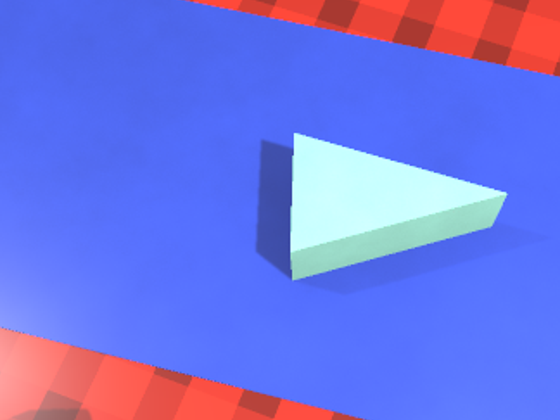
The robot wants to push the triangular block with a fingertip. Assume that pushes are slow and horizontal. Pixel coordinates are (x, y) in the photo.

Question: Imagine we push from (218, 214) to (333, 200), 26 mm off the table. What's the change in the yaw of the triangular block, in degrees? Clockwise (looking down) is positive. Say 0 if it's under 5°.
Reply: 0
